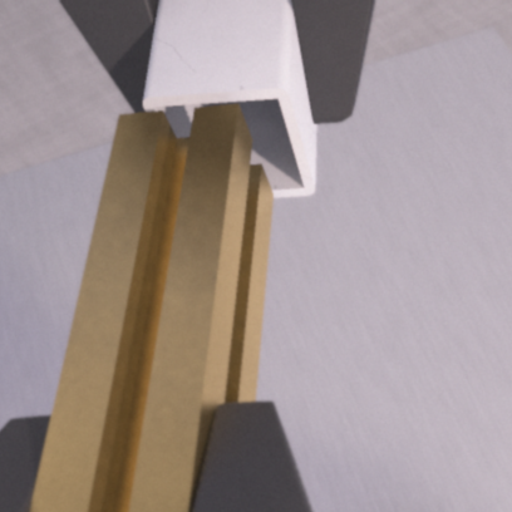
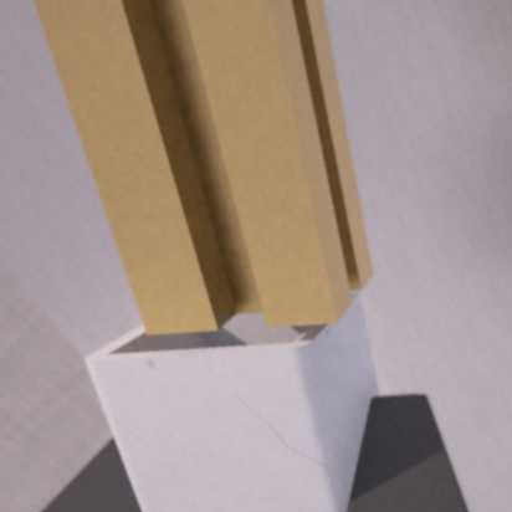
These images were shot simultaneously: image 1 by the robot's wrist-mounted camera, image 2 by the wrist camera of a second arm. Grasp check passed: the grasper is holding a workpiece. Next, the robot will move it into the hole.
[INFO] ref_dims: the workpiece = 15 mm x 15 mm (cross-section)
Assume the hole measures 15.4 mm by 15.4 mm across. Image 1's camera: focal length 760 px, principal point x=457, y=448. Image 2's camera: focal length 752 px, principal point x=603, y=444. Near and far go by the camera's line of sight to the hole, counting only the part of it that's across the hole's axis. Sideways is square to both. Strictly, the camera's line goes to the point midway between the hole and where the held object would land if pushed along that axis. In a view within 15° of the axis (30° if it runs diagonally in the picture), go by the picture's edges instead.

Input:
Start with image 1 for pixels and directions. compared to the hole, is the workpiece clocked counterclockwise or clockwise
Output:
counterclockwise

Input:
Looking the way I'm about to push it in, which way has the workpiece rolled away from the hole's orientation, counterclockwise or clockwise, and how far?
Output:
Counterclockwise, 2°.

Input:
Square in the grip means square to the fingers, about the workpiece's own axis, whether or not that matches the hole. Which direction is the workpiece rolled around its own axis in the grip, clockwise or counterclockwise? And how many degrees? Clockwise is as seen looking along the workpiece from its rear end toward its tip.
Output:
Counterclockwise, 2 degrees

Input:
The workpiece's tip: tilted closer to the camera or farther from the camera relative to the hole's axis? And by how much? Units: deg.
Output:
Farther, 2 degrees

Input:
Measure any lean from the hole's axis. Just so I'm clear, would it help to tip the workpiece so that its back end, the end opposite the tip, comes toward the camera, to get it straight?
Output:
No
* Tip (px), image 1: x=201, y=157
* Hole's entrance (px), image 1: x=235, y=150
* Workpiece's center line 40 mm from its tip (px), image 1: x=161, y=423
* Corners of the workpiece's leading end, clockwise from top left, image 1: x=119, y=114, x=238, y=103, x=273, y=194, x=168, y=203
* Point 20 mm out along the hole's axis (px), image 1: x=225, y=270
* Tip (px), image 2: x=272, y=301
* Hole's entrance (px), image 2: x=237, y=321
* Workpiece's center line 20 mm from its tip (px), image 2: x=208, y=47
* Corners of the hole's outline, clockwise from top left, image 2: x=106, y=354, x=191, y=304, x=344, y=294, x=293, y=342
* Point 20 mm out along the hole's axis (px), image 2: x=170, y=79
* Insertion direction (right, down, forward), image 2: [0.06, 0.90, 0.44]
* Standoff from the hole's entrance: 1.9 mm
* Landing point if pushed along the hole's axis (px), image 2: x=277, y=322
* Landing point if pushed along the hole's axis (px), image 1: x=202, y=146

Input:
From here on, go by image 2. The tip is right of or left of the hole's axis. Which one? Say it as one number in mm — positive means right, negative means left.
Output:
+3.2

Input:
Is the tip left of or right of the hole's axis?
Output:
Right
